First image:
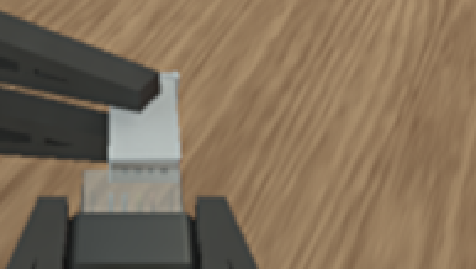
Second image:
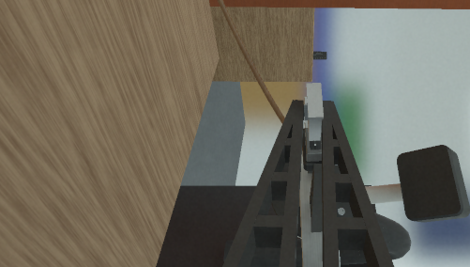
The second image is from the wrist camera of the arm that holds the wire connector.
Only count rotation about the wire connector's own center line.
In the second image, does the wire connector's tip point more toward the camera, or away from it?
Away
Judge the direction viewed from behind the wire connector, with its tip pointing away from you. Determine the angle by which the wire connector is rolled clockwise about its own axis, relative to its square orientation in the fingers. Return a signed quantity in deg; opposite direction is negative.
-5
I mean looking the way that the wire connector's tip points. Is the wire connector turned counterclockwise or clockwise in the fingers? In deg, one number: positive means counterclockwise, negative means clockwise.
5
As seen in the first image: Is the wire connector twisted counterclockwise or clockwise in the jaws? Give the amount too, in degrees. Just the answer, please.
5° clockwise
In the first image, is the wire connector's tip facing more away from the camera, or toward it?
Toward
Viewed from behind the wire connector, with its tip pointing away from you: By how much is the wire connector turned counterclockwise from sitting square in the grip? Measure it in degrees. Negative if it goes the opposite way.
5
